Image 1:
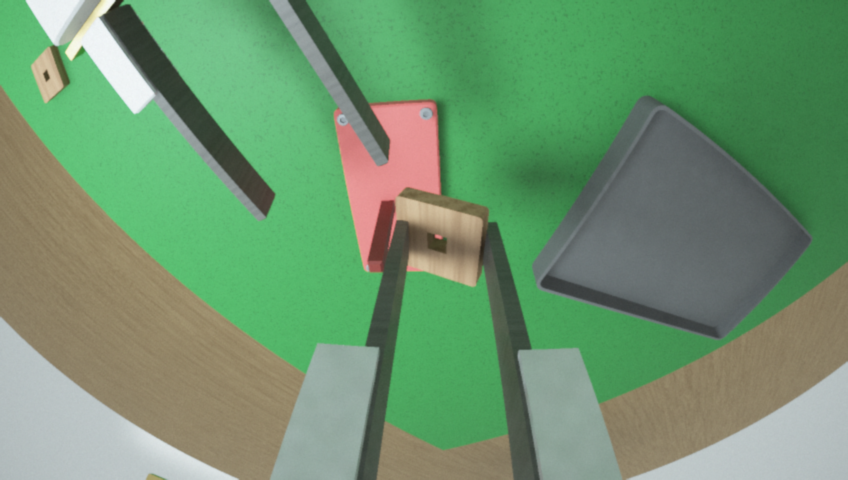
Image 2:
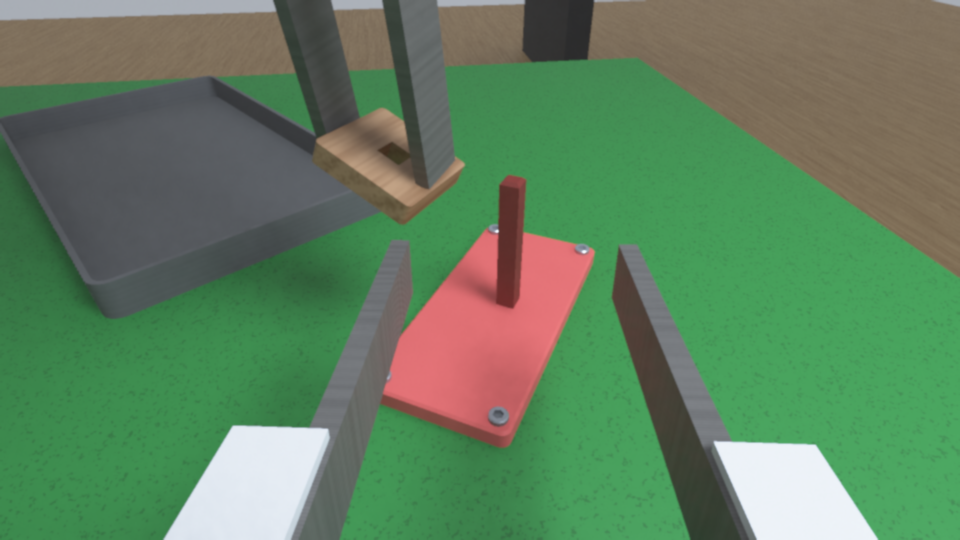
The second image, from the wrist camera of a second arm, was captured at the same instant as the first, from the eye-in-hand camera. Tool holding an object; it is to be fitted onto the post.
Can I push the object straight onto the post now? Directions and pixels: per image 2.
Not yet. Tilt the object's rear end 22° to the left and 11° further from the camera, pivoting on its leading end. Turn it 3° anticlockwise, as seen from its rear end. Move the object 41.8 mm to the right and 8.5 mm further from the camera. Then push it straight on.
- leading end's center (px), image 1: [444, 231]
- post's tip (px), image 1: [375, 268]
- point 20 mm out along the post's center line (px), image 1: [369, 299]
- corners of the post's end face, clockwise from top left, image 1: [369, 264], [379, 264], [381, 272], [371, 272]
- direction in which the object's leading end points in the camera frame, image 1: [0.44, -0.58, 0.69]
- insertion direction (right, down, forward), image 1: [0.03, -0.62, 0.79]
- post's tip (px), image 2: [513, 178]
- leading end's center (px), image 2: [388, 172]
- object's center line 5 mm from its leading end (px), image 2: [392, 160]
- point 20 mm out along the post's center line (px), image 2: [515, 123]
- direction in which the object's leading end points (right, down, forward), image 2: [-0.38, 0.65, 0.66]
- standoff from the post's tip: 7.7 mm
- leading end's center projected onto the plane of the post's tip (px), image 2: [390, 193]
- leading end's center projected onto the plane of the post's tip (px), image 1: [444, 221]

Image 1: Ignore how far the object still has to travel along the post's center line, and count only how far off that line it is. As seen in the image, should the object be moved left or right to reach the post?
Left

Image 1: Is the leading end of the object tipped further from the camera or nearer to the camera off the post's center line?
nearer

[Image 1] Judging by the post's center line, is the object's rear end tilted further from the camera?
yes
